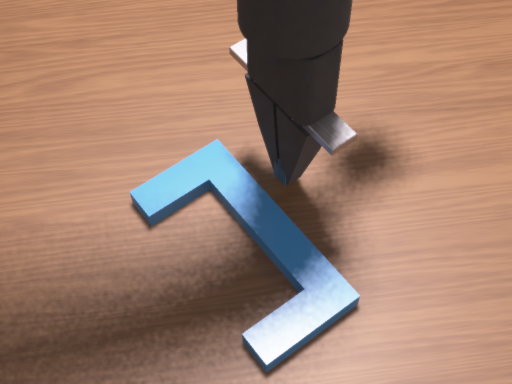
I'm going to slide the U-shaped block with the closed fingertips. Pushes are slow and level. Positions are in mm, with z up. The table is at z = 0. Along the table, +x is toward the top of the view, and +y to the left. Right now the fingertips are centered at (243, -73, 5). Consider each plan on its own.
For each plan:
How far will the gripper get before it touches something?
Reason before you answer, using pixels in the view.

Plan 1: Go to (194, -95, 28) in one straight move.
Path of the gripper's tip: (287, 175) to (327, 221)
Height above the table: 5 mm to 28 mm
Nothing is in the way.
Answer: All the way

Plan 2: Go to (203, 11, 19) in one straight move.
Path of the gripper's tip: (287, 175) to (154, 217)
Height above the table: 5 mm to 19 mm
After 16 mm, a finger hits the U-shaped block at (263, 190).
Answer: About 16 mm

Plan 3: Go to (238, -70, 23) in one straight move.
Path of the gripper's tip: (287, 175) to (283, 165)
Height above the table: 5 mm to 23 mm
Nothing is in the way.
Answer: All the way

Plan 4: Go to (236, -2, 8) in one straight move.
Path of the gripper's tip: (287, 175) to (179, 182)
Height above the table: 5 mm to 8 mm
After 19 mm, a finger hits the U-shaped block at (257, 184).
Answer: About 19 mm
